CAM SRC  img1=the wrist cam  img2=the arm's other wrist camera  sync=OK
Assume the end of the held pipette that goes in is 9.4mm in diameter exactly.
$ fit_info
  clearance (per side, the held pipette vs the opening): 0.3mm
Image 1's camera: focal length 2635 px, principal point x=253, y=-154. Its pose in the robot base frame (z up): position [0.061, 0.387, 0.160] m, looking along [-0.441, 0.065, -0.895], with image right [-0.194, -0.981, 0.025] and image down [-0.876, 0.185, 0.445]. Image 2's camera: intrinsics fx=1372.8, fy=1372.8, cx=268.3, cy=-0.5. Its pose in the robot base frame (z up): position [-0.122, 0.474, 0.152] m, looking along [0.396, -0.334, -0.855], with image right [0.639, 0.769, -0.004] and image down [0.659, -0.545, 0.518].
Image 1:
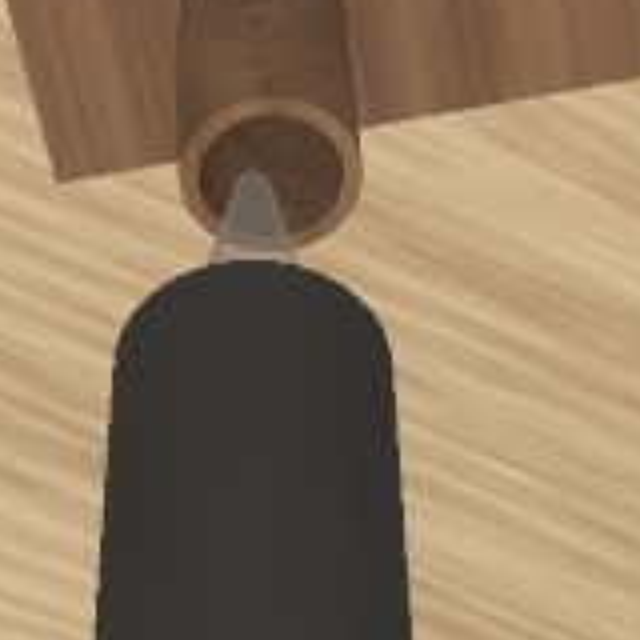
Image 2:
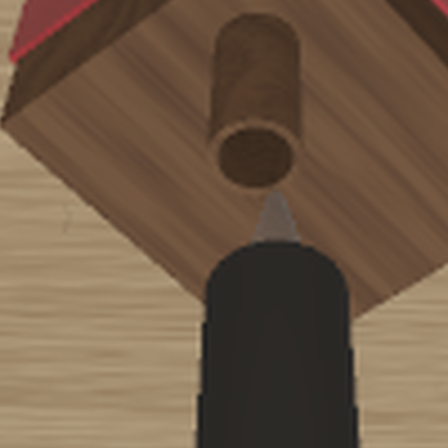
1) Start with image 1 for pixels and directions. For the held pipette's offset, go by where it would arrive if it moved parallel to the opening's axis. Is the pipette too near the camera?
Yes
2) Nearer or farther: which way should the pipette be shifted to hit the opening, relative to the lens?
Farther
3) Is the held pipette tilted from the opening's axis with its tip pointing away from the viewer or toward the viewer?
Toward
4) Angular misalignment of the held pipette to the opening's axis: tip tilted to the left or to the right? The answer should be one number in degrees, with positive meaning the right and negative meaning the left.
2
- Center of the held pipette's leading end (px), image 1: x=253, y=181
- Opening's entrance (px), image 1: x=271, y=176
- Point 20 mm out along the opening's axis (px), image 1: x=281, y=358
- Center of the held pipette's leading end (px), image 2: x=275, y=196
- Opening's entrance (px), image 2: x=255, y=158
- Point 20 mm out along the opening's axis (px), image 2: x=253, y=263
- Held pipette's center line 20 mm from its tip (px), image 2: x=276, y=302
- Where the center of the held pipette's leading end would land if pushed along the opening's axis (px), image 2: x=275, y=171
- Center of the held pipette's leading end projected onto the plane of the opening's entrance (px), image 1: x=251, y=138
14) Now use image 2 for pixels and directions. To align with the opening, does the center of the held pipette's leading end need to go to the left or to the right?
Left
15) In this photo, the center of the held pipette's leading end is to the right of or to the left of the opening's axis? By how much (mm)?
2.7 mm right
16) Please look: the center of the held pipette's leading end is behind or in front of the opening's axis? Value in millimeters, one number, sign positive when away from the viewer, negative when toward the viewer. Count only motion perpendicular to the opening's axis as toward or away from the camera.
2.1
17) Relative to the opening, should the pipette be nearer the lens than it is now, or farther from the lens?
Nearer
